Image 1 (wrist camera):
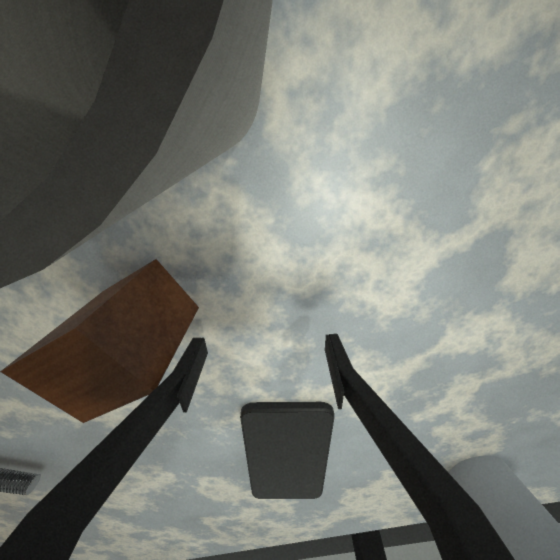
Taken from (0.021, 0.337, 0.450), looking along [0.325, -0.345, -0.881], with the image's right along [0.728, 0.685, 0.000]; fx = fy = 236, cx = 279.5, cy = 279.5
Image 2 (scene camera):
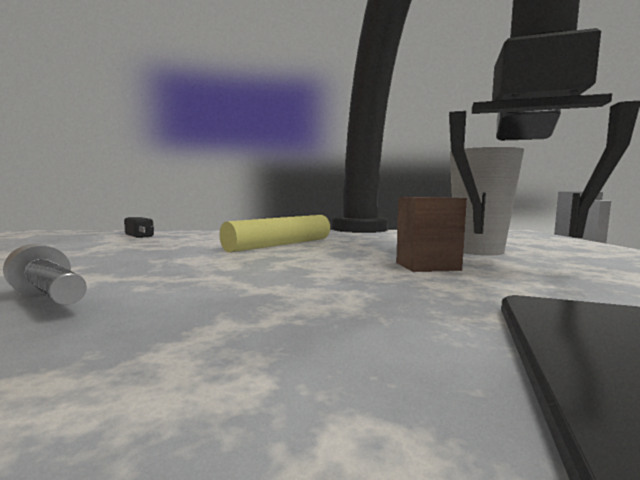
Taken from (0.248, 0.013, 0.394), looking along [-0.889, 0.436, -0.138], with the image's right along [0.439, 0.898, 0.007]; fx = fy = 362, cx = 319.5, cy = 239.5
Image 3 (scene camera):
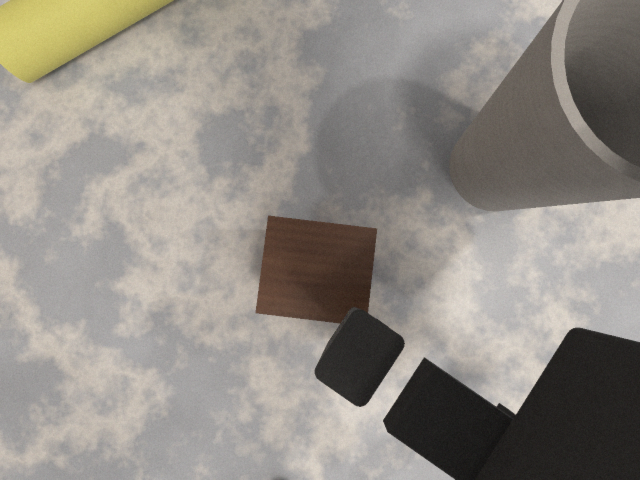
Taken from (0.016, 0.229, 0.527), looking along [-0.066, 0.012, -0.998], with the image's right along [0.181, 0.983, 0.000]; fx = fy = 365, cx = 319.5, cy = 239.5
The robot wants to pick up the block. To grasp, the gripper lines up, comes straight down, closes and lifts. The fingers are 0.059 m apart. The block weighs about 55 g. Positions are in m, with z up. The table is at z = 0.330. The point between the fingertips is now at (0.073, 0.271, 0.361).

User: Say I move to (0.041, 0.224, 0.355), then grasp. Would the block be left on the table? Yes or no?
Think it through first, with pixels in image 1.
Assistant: Open fingertips: (112, 354) and (219, 351)
Their height above the table: 0.025 m
Way in: a finger hits the block at (56, 405).
Answer: Yes
